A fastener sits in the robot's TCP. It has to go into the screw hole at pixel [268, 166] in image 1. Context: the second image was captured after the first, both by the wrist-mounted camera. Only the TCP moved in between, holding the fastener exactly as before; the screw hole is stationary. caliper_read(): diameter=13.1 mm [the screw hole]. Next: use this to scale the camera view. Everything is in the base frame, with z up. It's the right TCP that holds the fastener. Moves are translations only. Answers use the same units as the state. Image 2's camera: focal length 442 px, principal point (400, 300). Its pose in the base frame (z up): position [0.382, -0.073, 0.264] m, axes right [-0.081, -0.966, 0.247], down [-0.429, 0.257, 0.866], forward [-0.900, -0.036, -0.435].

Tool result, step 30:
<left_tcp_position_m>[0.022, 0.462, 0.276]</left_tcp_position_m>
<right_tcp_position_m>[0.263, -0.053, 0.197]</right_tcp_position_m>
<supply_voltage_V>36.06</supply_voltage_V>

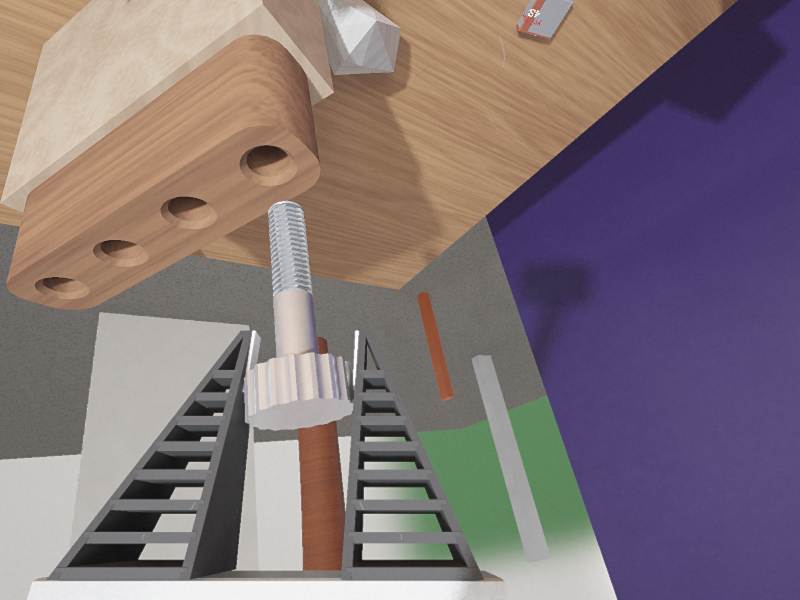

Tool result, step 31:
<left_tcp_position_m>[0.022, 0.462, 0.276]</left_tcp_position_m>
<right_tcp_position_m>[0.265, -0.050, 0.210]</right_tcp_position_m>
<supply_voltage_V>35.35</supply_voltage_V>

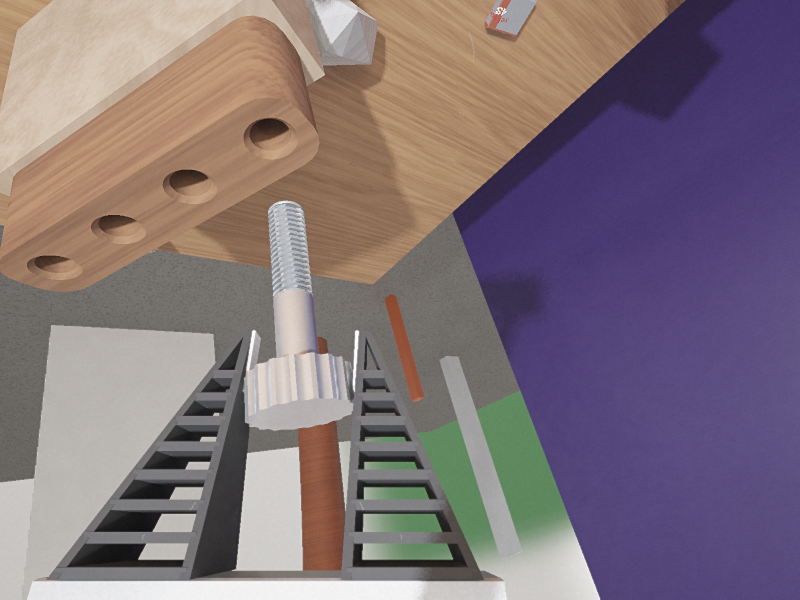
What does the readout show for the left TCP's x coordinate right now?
0.022 m
